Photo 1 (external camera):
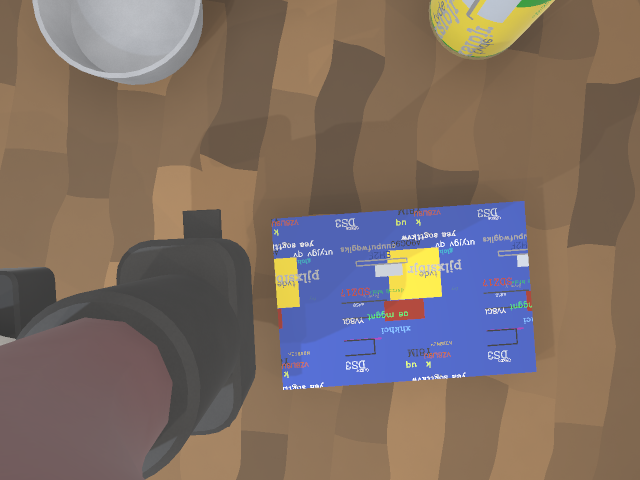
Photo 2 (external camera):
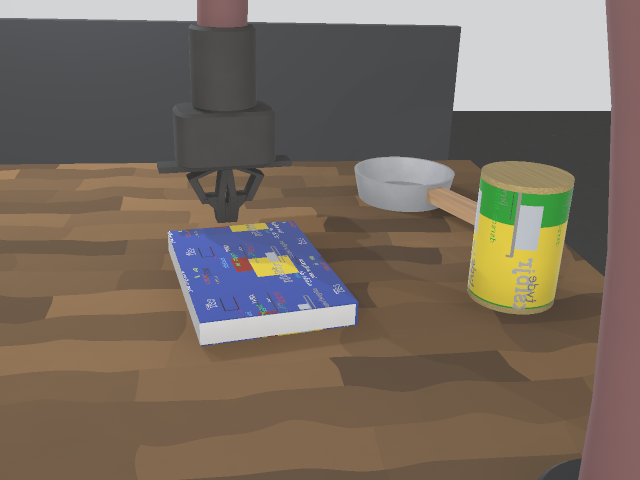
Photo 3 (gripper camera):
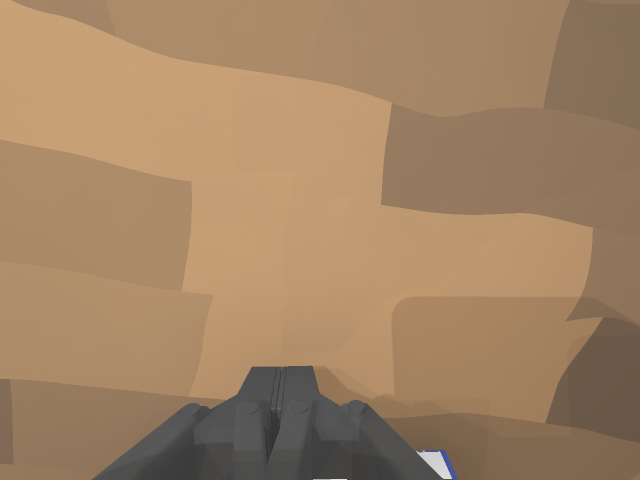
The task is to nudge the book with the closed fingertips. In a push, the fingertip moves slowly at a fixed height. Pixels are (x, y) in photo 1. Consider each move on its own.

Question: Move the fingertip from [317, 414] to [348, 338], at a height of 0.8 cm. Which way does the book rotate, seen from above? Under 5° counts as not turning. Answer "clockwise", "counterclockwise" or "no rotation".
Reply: clockwise

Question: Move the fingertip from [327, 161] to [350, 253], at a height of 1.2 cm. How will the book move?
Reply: It slides, and turns counterclockwise by about 10° (seen from above).

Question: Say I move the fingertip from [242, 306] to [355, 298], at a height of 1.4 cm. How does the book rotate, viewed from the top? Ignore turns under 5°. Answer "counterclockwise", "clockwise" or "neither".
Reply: neither

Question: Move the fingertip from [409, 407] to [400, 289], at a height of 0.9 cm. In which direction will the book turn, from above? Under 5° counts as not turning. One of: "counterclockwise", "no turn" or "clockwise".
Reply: no turn

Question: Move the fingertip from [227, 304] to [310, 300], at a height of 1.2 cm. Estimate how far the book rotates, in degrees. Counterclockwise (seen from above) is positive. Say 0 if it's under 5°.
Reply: 0

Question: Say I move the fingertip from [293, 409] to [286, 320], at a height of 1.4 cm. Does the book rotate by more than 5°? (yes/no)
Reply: yes

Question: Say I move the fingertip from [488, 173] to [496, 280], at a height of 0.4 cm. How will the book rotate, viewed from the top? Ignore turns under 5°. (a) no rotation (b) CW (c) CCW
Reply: b

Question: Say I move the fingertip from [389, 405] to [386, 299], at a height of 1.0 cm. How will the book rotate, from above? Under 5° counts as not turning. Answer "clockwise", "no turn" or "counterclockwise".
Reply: clockwise
